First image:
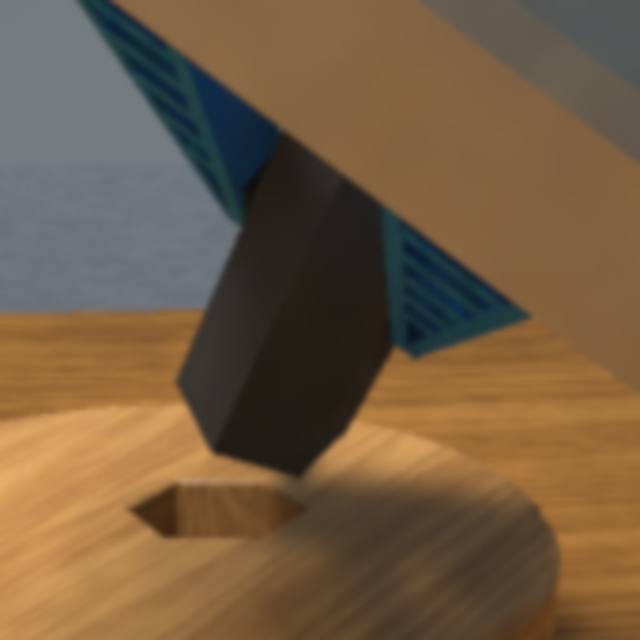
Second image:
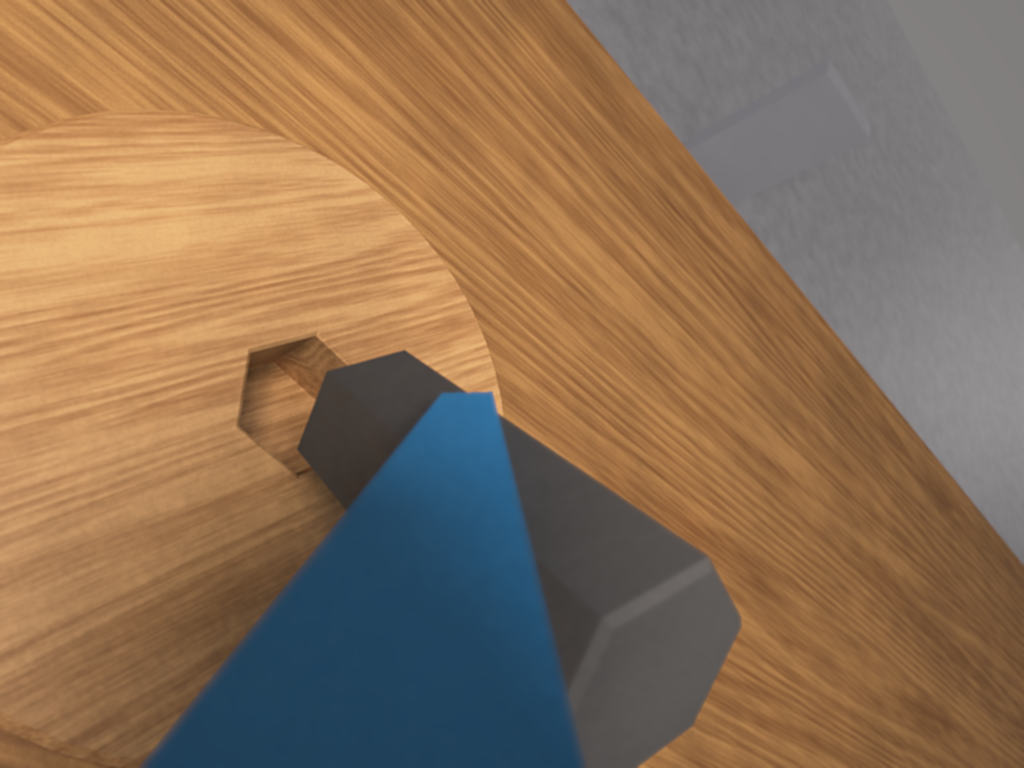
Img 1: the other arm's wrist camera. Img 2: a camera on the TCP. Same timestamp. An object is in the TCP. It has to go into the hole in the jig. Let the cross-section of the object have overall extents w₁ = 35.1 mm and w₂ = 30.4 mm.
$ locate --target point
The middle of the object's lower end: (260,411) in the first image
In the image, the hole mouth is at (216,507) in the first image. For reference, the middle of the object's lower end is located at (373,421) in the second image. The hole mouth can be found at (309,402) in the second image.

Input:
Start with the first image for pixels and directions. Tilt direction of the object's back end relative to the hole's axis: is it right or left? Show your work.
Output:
Leading end at (260,411)
50 mm back along its center line: (351,226)
If it were straight, that would be at (262,150)
The difference has a component of 85.3 px right
At about 5.67 px/mm, that's 85.3 / 5.67 = 15.0 mm
Its back end leans asin(15.0 / 50) = 17° that way, so its leading end points left
Answer: right
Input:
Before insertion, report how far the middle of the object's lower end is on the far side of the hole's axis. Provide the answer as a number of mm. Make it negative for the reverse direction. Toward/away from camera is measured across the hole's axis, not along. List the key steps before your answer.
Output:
The first image: leading end at (260,411), hole at (216,507)
The second image: leading end at (373,421), hole at (309,402)
Let g be the gap along the axis, d the offset away from the first image's camera, and s the offset to the right in the first image
s ≈ 8.6 mm
In the first image it looks 18.5 mm out along the axis: 0.93 g + 0.37 d - 0.01 s = 18.5
In the second image it looks 10.3 mm out along the axis: 0.49 g + 0.79 d + 0.38 s = 10.3
Solving: g = 21.8 mm, d = -4.6 mm
Answer: -4.6
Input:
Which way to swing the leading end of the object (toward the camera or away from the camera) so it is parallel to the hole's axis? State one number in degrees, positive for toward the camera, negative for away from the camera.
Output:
30
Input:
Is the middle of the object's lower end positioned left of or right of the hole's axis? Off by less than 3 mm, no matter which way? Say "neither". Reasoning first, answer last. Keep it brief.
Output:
Leading end at (260,411), hole at (216,507)
Gap along the axis ≈ 21.8 mm
Pushed straight in, it lands at (259,515)
Its miss has a component of 43.1 px right
Scale that way ≈ 5.03 px/mm
Offset = 43.1 / 5.03 = 8.6 mm
Answer: right
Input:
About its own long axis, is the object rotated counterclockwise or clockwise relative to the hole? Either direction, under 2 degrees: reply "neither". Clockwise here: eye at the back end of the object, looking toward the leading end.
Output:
neither
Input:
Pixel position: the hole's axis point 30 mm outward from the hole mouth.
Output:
(215,363)
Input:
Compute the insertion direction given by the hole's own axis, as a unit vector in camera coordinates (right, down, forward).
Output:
[-0.04, 0.92, 0.38]
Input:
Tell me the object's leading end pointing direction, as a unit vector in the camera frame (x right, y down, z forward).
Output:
[-0.37, 0.58, 0.73]
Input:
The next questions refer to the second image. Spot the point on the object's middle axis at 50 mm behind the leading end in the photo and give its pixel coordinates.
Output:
(499,537)
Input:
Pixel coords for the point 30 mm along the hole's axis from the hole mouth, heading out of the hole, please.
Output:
(374,372)
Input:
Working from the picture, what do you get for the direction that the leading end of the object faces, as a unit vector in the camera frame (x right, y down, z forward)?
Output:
[-0.57, -0.34, 0.75]
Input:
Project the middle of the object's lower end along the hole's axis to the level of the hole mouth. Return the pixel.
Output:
(326,439)
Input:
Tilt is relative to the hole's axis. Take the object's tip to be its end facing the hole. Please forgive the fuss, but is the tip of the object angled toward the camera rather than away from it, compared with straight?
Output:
No
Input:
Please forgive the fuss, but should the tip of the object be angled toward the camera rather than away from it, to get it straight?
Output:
Yes
